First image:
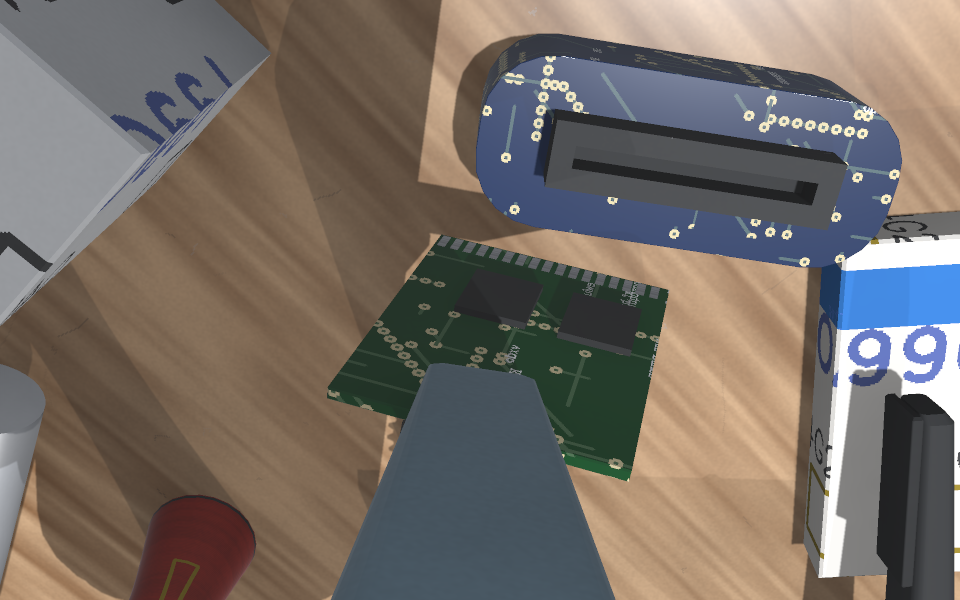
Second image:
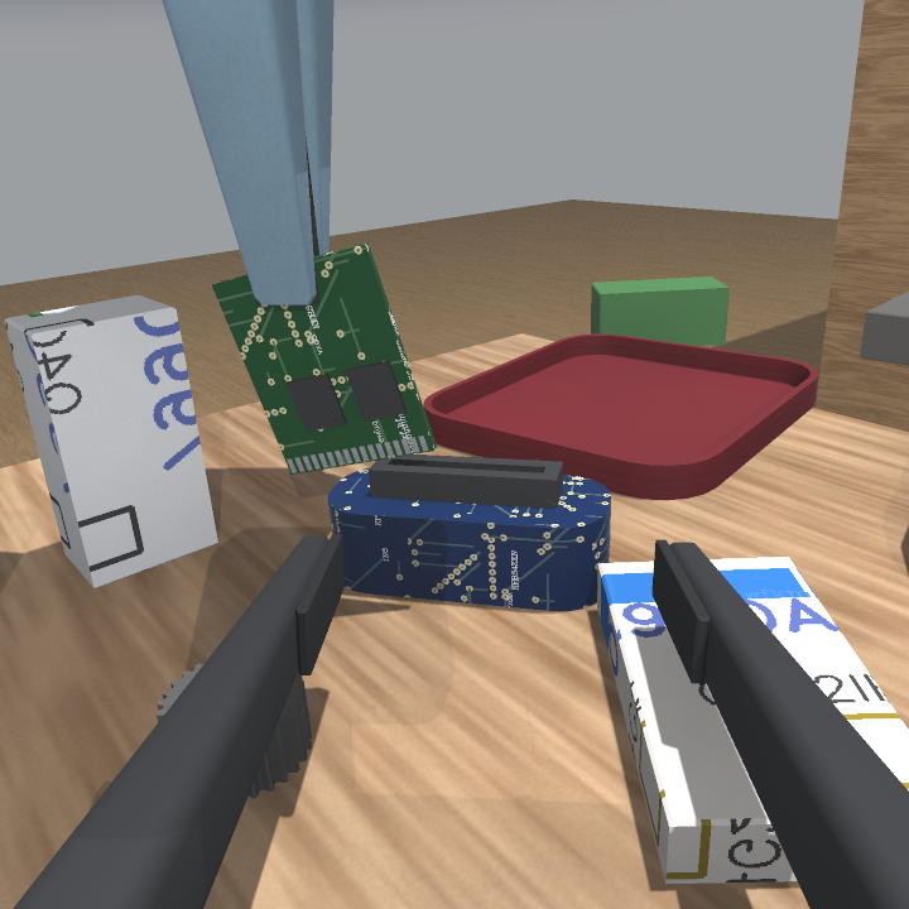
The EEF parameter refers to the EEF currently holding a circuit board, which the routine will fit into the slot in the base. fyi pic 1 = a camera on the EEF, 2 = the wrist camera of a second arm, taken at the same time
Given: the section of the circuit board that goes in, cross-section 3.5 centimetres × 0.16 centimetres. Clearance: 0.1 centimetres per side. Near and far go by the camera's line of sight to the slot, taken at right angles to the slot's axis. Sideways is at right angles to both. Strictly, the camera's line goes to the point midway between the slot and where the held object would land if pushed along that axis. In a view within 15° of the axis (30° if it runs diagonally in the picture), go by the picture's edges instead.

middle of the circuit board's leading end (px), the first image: (552, 265)
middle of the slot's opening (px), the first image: (695, 176)
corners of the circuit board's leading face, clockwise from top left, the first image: (441, 233), (669, 289), (667, 298), (440, 243)
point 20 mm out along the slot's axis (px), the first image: (721, 220)
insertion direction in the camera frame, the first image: [0.02, -0.41, 0.91]
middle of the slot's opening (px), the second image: (465, 465)
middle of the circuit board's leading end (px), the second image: (362, 461)
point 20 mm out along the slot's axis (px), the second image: (461, 383)
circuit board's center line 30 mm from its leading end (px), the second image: (313, 334)
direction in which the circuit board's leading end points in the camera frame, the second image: [0.29, 0.87, 0.40]
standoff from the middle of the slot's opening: 6.4 mm
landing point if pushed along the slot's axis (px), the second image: (365, 488)
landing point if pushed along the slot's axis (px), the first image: (550, 250)
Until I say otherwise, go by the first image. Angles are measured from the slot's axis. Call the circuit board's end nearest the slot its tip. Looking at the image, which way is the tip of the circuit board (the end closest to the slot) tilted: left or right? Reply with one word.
right
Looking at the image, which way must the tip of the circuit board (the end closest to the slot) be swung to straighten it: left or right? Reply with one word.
left
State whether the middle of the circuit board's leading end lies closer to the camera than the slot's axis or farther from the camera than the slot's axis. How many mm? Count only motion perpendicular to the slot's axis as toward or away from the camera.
farther, 4.0 mm
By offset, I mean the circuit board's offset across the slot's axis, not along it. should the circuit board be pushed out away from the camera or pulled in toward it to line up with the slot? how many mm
pulled in toward the camera, 4.0 mm
